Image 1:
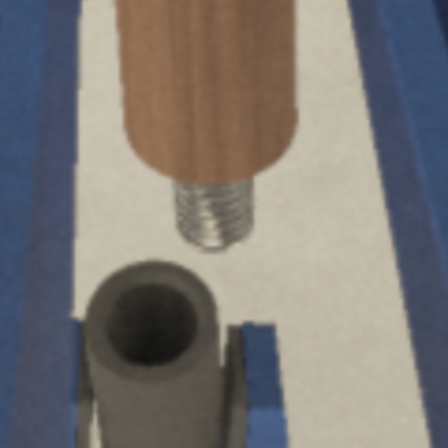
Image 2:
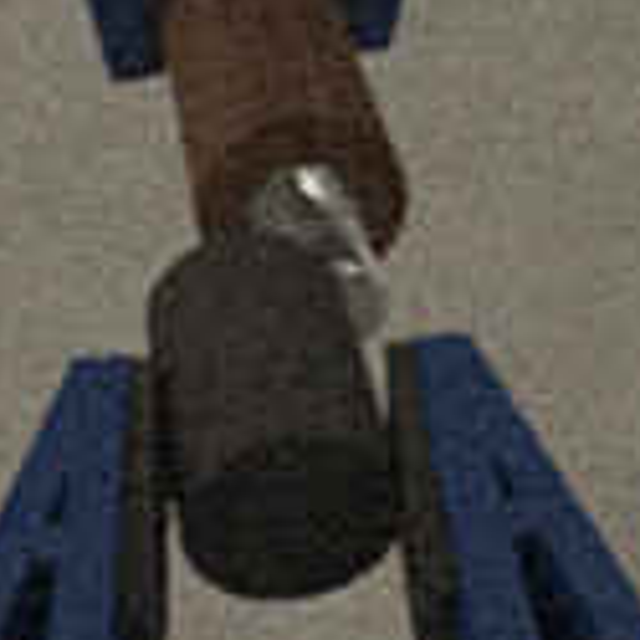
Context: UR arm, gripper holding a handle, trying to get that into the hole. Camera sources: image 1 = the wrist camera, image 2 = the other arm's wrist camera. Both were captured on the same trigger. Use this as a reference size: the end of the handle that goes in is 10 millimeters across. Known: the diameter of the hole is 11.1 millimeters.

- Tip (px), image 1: [215, 223]
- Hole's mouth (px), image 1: [151, 318]
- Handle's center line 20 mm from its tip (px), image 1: [209, 98]
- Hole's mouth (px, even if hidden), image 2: [245, 315]
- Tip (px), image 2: [332, 312]
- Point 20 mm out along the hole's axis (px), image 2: [213, 179]
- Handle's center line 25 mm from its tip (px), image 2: [290, 167]
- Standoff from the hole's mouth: 7.7 mm
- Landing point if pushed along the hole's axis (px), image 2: [349, 367]
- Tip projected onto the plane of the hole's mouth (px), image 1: [217, 264]
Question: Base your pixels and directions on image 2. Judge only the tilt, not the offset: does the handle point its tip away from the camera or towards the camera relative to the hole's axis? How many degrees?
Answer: 2.8° towards
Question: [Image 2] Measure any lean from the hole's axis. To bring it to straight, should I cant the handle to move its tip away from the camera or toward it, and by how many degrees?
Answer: Tip away from the camera, 2.8°
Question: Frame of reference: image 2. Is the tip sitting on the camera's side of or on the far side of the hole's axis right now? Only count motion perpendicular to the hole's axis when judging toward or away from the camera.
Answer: Far side
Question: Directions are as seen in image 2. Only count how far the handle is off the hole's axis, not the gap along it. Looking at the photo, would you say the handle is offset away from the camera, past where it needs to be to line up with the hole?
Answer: Yes
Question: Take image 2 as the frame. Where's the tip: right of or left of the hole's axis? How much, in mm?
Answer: 7.1 mm right
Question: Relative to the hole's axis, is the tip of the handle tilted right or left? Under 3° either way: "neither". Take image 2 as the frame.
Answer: neither
